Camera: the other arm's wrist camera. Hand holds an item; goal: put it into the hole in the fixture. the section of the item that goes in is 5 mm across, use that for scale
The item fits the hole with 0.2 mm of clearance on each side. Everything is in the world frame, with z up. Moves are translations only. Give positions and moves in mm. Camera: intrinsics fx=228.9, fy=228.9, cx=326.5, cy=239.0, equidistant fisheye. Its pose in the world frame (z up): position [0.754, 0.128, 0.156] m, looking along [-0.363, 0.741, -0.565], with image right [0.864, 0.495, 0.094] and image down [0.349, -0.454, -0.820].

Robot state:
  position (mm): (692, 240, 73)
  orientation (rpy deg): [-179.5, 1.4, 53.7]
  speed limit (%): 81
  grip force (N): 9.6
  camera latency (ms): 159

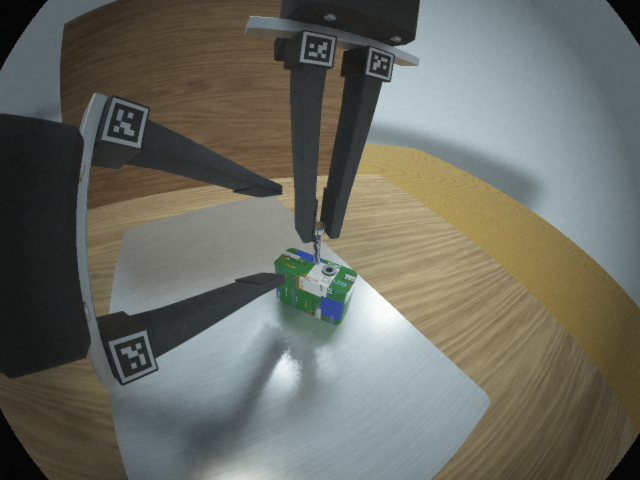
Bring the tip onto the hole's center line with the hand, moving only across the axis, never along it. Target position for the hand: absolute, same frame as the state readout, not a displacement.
(701, 245, 73)

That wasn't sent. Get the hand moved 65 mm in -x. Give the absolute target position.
(627, 240, 73)
